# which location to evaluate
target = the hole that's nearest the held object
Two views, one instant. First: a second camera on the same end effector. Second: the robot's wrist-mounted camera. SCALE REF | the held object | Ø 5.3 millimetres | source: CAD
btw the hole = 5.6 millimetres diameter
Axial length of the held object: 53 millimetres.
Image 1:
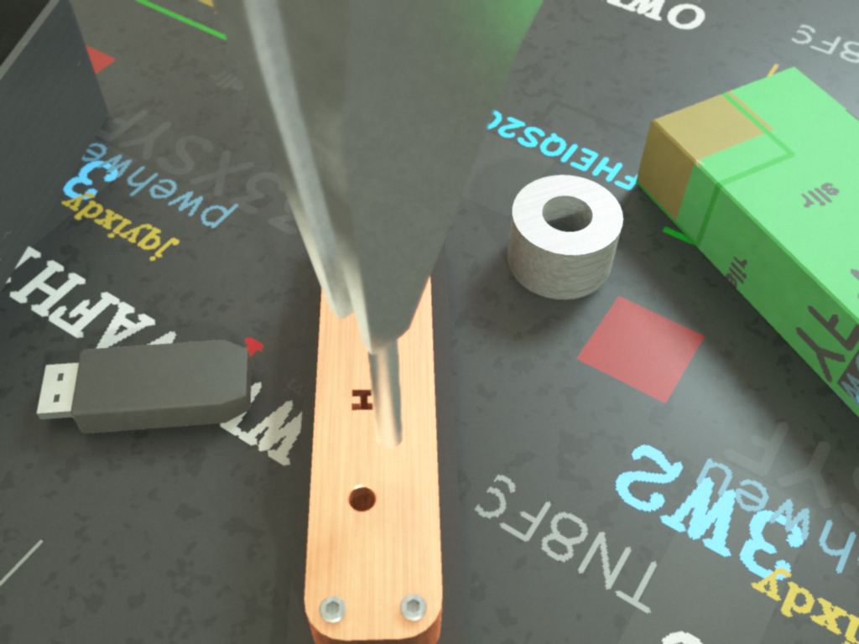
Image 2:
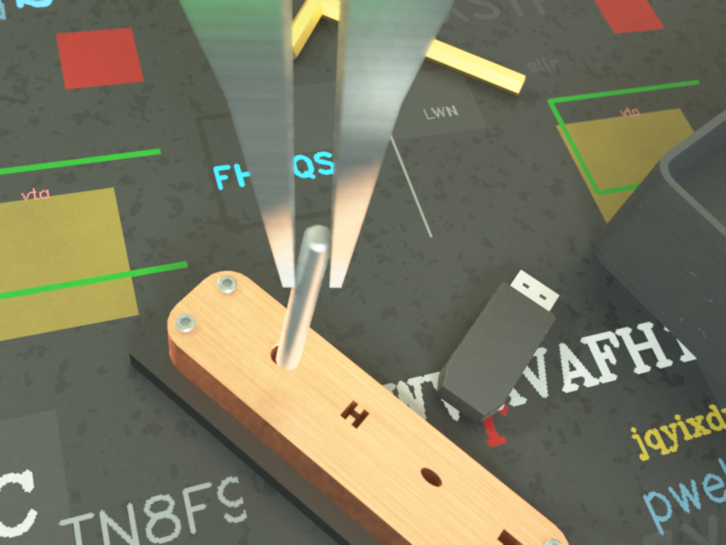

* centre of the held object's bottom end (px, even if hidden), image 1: x=389, y=437
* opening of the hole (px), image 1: x=362, y=498
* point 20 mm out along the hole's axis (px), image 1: x=356, y=449
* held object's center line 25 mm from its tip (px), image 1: x=384, y=364
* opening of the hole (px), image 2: x=281, y=354
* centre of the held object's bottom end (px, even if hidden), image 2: x=287, y=360
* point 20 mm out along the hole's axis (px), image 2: x=289, y=319
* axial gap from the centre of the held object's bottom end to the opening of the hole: 15 mm
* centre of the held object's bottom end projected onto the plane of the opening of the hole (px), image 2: x=281, y=384
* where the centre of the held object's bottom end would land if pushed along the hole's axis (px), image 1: x=391, y=474
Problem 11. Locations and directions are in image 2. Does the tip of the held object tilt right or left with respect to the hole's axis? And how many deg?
left, 0.2°
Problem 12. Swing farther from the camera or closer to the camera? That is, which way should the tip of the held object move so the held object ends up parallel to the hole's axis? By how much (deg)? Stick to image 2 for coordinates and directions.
farther, 0.6°
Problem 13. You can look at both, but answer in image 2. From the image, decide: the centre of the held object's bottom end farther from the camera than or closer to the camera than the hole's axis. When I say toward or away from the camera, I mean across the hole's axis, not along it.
closer
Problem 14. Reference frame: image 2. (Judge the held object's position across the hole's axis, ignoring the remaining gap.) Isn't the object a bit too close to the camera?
Yes
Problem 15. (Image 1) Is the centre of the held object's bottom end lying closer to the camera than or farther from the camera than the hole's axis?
farther
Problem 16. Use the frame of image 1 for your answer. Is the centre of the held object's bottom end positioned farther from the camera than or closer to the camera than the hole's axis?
farther
